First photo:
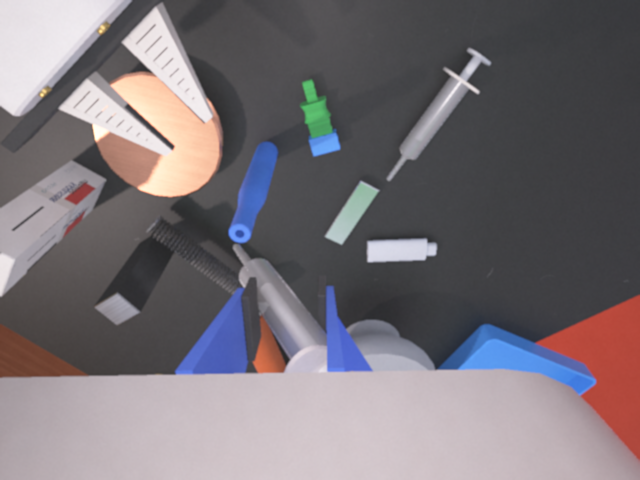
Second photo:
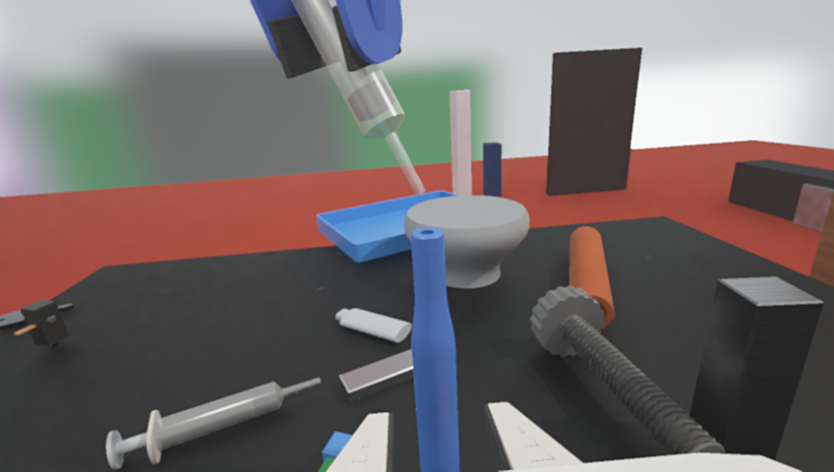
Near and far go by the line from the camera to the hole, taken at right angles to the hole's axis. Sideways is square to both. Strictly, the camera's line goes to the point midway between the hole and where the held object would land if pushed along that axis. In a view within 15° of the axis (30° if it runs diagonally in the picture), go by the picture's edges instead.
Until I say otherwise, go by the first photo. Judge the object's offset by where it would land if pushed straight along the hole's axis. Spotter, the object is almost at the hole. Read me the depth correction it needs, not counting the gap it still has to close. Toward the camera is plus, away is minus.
-1.1 mm
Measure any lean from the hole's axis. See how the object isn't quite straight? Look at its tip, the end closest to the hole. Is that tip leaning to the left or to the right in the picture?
Left
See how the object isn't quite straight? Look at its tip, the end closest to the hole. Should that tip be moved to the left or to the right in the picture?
Right
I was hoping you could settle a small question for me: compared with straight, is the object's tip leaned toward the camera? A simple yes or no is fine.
No
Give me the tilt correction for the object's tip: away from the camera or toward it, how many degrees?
Toward the camera, 13°
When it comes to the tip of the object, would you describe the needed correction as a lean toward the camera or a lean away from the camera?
Toward
